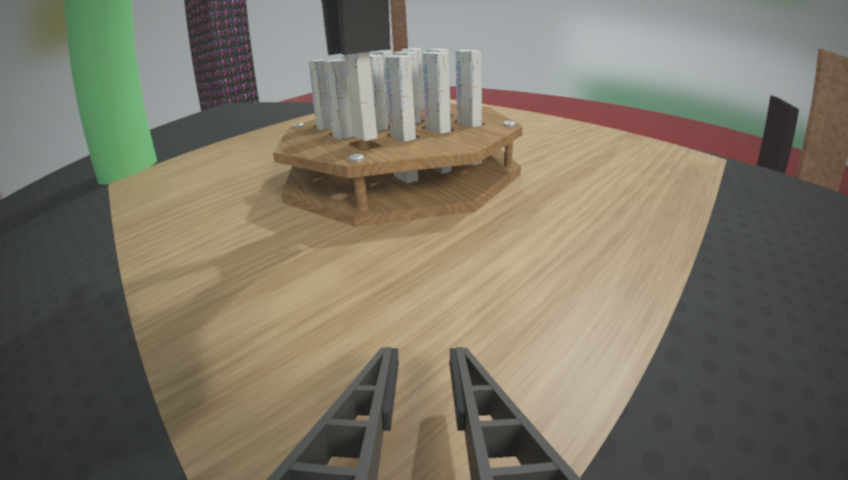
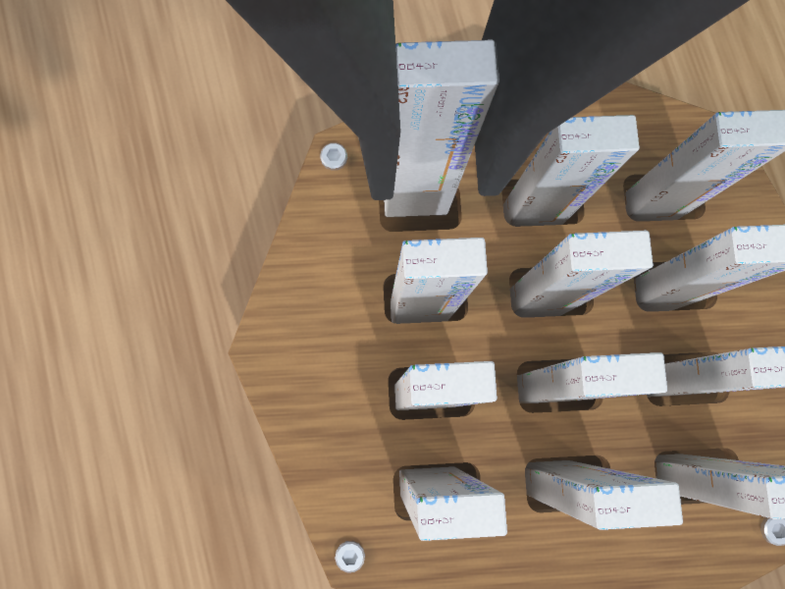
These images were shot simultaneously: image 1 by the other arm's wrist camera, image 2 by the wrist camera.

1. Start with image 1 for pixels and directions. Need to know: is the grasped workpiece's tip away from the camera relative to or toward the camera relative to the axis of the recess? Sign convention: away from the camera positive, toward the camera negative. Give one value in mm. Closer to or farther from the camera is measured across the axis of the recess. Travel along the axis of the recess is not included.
-1.2
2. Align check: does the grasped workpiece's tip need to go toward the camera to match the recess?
no
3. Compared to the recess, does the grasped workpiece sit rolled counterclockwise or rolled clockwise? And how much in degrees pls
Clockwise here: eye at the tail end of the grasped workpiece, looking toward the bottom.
0.0 degrees
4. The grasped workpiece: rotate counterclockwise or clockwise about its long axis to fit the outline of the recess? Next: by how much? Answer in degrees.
0.0 degrees
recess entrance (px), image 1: [364, 144]
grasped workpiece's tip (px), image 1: [364, 137]
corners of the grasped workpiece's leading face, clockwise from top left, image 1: [352, 135], [364, 133], [377, 138], [364, 141]
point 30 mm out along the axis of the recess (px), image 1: [358, 86]
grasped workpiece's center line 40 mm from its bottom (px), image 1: [356, 57]
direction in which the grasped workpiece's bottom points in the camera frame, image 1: [0.05, 0.86, 0.51]
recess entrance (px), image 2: [420, 206]
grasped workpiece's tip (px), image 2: [415, 201]
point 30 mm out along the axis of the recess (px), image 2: [431, 163]
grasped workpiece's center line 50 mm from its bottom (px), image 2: [435, 112]
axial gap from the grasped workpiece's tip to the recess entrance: 4.3 mm
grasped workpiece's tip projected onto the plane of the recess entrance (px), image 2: [414, 207]
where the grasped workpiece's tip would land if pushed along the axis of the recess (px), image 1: [365, 145]
